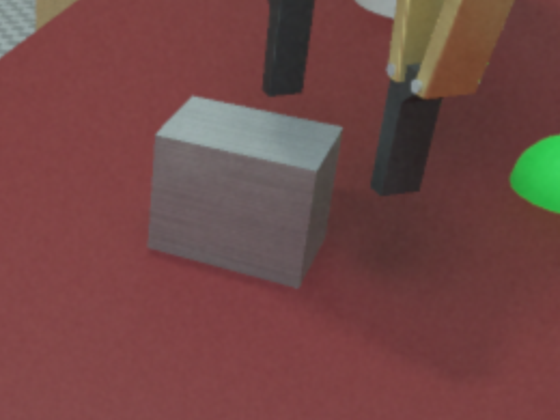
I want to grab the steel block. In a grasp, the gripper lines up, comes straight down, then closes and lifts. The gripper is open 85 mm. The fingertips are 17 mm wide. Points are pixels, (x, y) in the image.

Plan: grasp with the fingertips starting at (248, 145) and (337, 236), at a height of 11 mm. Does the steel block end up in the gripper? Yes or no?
No
